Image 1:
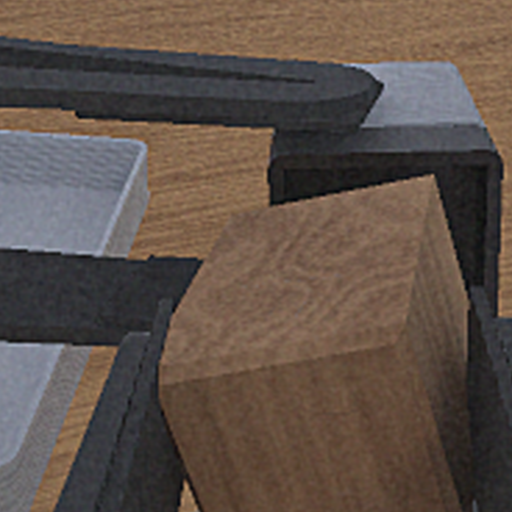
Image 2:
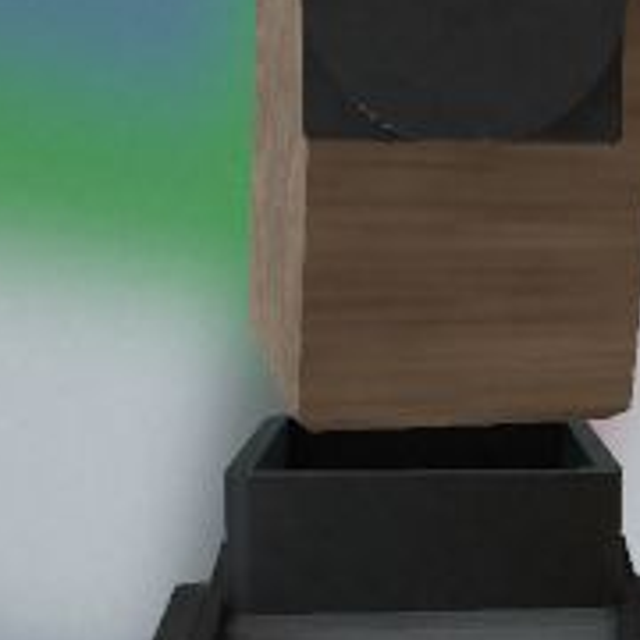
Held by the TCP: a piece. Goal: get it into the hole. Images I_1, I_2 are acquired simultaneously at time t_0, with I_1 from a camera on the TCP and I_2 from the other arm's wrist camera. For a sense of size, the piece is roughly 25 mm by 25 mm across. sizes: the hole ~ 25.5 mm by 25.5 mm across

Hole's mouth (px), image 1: (387, 259)
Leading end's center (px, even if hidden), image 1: (360, 280)
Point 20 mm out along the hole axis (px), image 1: (398, 337)
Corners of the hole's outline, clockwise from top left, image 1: (283, 169), (488, 164), (482, 342), (289, 351)
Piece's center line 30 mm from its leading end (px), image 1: (316, 435)
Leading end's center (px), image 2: (426, 377)
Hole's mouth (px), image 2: (426, 440)
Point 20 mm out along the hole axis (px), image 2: (426, 200)
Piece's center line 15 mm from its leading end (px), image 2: (438, 193)
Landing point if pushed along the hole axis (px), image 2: (426, 448)
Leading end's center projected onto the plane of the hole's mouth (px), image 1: (358, 260)
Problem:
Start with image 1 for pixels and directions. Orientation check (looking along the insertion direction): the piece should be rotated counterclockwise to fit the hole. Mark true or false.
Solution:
False
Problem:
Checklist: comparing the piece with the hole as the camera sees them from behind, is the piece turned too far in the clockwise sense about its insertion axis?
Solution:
No
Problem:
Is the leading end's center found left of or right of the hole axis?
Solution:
Left
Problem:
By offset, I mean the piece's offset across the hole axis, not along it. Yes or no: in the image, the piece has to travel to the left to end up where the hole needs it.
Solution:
No
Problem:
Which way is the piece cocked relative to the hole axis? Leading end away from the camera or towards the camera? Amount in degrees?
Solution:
Towards, 2.2°
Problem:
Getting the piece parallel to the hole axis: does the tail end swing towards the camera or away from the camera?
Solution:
Towards
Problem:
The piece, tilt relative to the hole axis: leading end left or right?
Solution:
Right
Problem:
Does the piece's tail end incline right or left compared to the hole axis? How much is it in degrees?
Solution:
Left, 10.8°
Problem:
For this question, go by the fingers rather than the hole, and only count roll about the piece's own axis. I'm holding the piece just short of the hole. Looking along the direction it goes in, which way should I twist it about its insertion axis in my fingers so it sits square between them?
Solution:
Clockwise
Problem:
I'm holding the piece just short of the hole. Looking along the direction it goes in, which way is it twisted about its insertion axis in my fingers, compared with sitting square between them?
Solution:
Counterclockwise
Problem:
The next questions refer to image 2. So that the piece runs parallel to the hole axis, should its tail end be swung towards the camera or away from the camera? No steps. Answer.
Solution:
Away
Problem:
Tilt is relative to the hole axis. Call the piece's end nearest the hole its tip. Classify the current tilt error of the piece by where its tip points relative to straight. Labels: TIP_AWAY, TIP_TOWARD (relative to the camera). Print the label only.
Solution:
TIP_AWAY
